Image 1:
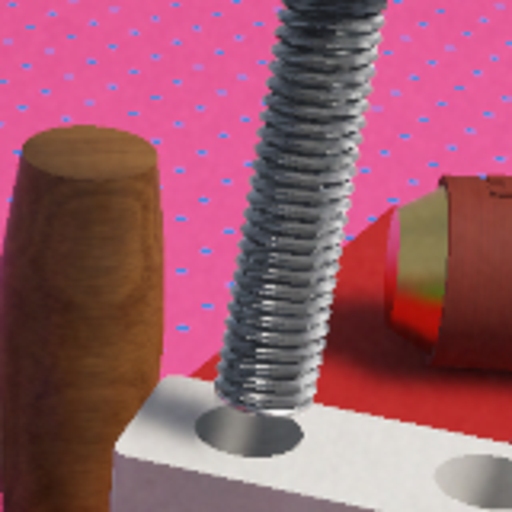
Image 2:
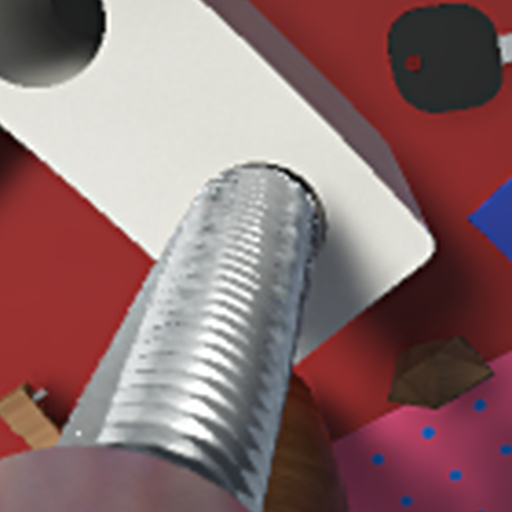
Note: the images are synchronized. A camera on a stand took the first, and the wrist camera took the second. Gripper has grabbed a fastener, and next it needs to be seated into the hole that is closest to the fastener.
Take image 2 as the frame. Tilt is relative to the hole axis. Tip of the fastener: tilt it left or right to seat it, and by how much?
Left by 6°
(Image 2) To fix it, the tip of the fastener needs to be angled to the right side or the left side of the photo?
It needs to be angled to the left side.
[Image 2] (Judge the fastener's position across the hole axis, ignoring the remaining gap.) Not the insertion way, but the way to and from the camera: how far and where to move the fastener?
3 mm farther from the camera
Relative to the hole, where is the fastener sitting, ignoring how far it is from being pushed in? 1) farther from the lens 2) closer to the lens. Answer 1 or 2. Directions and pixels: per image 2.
2
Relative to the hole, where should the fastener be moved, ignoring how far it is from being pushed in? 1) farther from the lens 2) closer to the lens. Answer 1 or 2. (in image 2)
1
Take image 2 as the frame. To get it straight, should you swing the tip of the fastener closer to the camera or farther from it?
farther
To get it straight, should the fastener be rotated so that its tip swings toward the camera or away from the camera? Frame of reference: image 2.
Away from the camera
